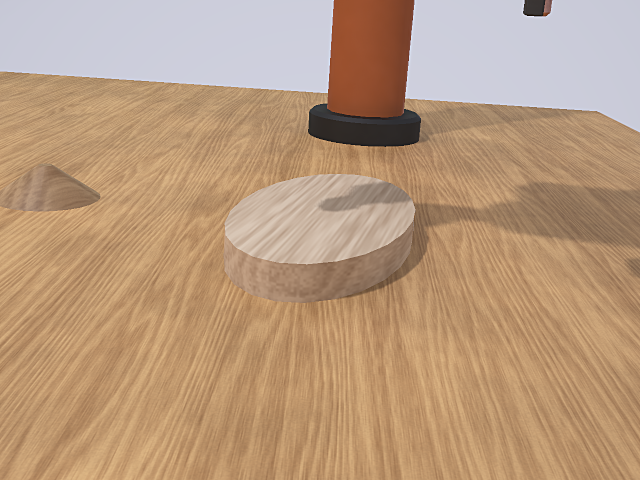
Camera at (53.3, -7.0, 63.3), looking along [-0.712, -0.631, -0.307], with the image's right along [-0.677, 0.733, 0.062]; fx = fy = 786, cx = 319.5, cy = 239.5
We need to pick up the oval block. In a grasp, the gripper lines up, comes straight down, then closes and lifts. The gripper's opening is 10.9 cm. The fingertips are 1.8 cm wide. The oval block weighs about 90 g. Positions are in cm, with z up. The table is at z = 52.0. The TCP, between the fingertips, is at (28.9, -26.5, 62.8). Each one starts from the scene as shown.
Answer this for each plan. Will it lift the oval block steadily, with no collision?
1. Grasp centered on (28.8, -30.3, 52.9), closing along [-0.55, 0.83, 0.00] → Yes
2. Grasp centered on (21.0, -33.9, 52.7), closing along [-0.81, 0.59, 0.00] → No
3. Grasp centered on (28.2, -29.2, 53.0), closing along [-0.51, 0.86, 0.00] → Yes
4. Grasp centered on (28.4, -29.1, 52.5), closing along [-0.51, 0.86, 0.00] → Yes
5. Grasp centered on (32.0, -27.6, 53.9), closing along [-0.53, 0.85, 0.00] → No
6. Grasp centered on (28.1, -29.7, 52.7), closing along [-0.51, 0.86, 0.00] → Yes
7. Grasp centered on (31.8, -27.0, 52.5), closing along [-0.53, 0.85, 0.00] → Yes
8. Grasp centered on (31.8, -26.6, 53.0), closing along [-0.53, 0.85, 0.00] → Yes
